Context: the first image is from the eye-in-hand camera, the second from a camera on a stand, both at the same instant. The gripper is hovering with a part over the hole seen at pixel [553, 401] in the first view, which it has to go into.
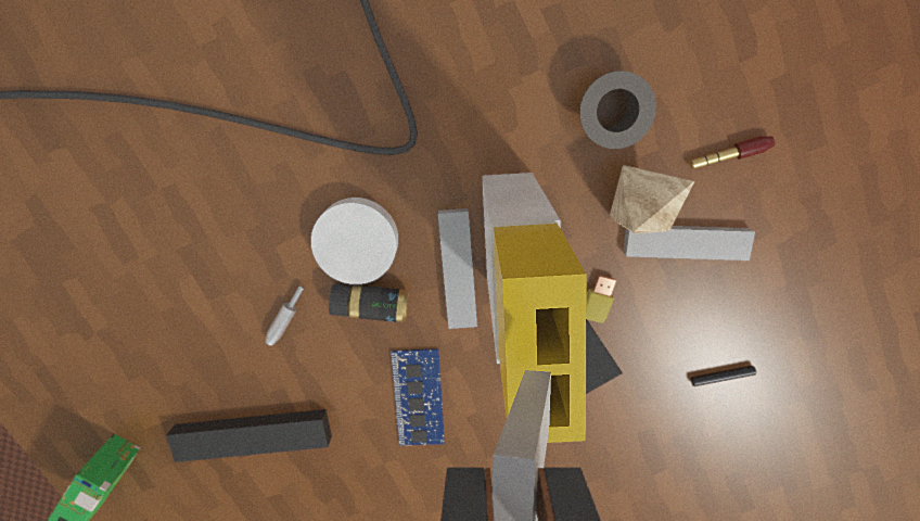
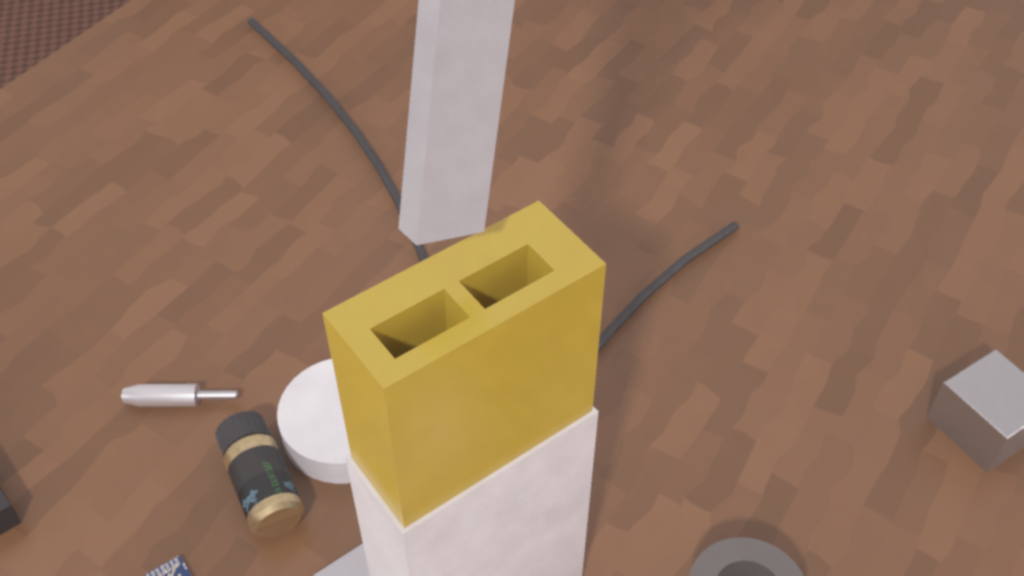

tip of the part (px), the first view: [537, 399]
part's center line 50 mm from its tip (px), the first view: [525, 449]
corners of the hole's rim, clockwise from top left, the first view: [537, 376], [569, 374], [569, 426], [538, 427]
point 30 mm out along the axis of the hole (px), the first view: [566, 449]
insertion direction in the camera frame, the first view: [0.00, -0.32, 0.95]
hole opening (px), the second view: [420, 323]
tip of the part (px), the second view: [441, 230]
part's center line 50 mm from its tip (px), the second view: [462, 41]
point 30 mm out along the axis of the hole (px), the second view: [412, 243]
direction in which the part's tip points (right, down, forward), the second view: [-0.13, 0.85, 0.51]
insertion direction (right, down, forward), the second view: [0.00, 0.66, 0.75]
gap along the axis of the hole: 19.1 mm
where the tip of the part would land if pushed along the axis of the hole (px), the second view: [445, 280]
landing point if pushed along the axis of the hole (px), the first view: [531, 371]
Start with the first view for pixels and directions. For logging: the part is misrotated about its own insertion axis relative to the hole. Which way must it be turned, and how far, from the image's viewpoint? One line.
counterclockwise 3.6 degrees
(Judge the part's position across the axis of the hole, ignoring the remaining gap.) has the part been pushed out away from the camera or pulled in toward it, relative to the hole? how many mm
pulled in toward the camera, 14.8 mm
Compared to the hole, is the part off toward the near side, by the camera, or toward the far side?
Toward the near side, 14.8 mm.
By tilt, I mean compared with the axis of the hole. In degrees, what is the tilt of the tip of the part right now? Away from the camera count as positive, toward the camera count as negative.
+18.2°
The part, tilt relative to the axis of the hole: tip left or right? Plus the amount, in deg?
right, 6.5°
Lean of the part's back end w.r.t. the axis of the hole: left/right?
left
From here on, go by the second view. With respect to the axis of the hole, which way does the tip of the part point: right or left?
left
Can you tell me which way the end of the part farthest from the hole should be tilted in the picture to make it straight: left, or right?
Left
